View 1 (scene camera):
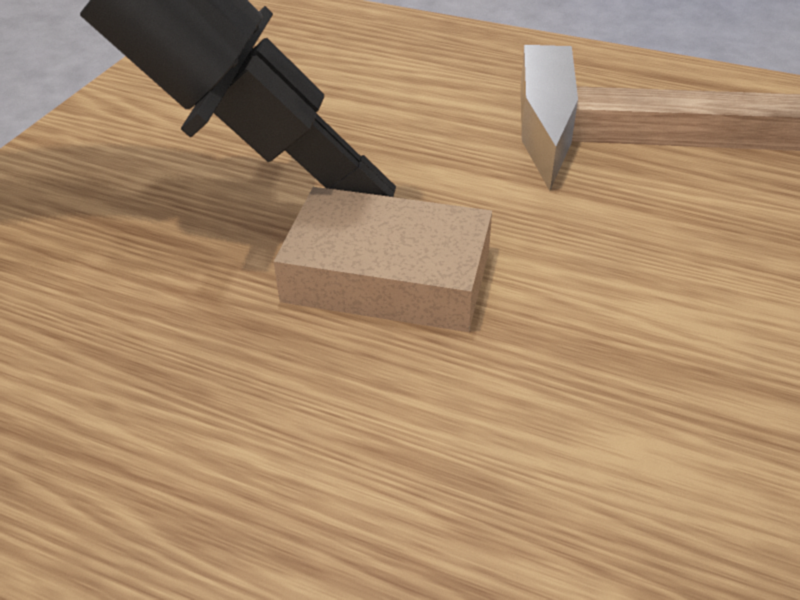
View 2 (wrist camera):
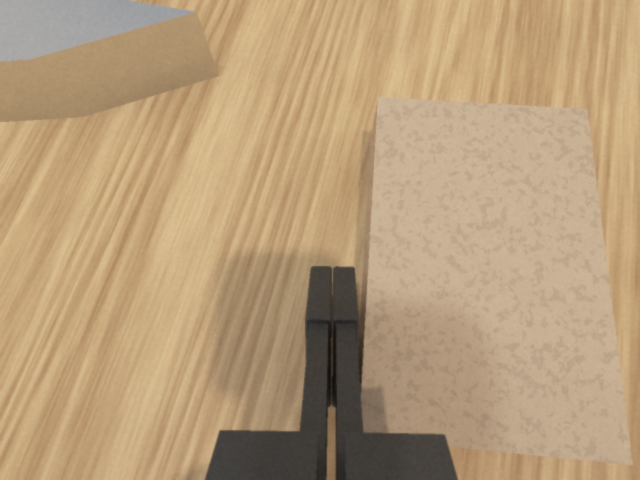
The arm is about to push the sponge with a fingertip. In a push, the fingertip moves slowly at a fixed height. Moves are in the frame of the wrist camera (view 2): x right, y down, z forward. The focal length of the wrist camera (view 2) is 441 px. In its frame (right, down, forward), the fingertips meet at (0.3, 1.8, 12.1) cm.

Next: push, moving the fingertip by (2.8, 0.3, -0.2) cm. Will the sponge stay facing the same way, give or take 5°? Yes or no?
No

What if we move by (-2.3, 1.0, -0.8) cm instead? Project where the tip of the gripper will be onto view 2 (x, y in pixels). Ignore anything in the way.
(243, 350)
